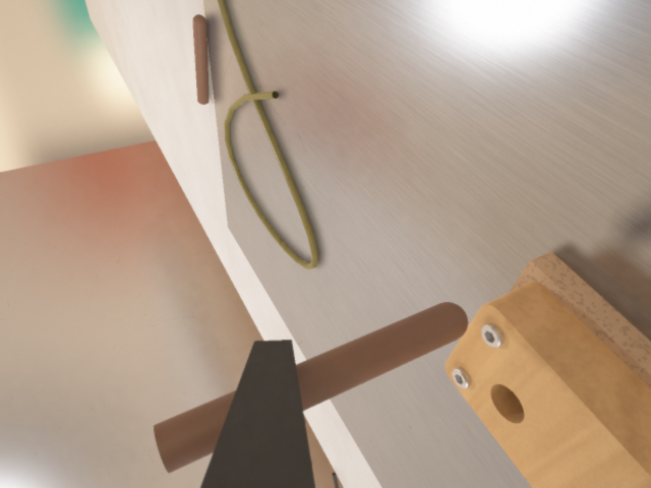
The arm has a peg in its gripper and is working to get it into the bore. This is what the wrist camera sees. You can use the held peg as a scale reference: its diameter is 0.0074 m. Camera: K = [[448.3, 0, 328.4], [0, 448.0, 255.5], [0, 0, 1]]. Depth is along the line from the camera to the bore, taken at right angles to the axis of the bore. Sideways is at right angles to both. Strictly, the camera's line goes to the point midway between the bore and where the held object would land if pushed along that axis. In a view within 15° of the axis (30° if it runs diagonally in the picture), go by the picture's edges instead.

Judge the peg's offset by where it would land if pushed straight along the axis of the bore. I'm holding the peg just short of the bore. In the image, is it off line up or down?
up

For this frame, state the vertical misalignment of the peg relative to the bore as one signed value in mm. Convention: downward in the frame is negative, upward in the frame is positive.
+18.3 mm

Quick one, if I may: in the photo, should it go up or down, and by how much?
Down, 18.3 mm

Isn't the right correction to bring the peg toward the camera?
No

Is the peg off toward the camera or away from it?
toward

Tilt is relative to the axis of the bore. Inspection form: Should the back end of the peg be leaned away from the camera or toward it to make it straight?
The back end should be leaned 5° toward the camera.

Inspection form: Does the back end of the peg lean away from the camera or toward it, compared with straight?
The back end leans 5° away from the camera.

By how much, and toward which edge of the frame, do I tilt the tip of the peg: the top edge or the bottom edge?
2° toward the top edge

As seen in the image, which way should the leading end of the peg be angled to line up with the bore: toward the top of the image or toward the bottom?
top
